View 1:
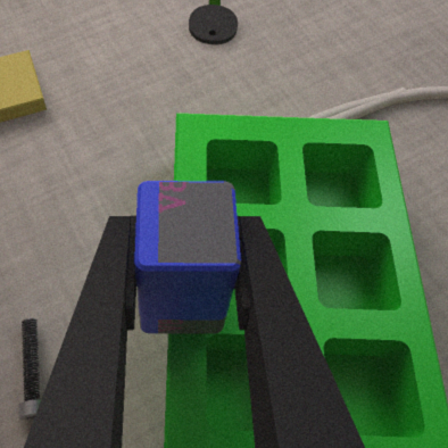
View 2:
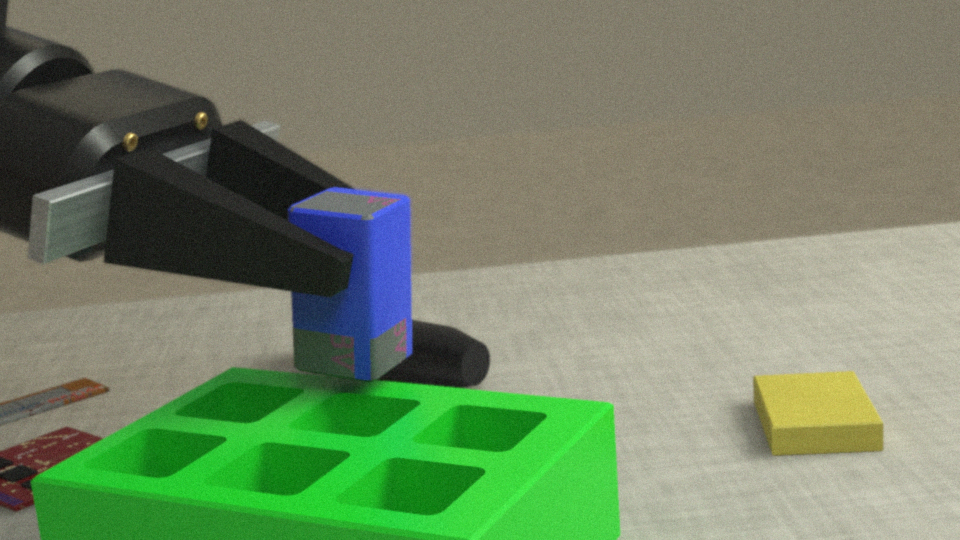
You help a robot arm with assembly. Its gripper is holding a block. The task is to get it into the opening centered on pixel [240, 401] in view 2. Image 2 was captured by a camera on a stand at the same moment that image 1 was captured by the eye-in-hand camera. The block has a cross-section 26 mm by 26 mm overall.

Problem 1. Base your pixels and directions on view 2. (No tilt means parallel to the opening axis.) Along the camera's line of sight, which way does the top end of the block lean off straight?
Toward the camera
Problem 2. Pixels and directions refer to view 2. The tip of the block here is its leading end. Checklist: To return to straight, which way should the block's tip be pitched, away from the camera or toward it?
The tip should be pitched 3° toward the camera.
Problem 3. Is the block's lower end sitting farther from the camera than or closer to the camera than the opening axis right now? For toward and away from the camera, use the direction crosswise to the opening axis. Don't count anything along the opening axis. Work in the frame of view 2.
Farther
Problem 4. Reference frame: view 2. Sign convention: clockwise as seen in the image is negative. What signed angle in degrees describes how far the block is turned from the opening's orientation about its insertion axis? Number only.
2
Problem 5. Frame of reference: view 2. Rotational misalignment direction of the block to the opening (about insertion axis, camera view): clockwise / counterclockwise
counterclockwise
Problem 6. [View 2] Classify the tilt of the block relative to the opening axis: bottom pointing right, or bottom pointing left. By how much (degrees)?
Left, 4 degrees
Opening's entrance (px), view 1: (251, 380)
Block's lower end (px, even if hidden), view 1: (181, 294)
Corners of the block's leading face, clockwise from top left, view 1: (144, 259), (216, 259), (220, 331), (142, 331)
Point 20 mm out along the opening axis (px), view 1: (261, 367)
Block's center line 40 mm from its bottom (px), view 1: (186, 234)
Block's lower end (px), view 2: (354, 362)
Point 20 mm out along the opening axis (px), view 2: (231, 333)
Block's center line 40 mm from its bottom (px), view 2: (350, 225)
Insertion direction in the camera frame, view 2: [0.07, 0.96, 0.26]
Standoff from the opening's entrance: 6.0 mm
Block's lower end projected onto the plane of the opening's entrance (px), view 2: (356, 382)
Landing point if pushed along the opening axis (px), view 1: (180, 299)
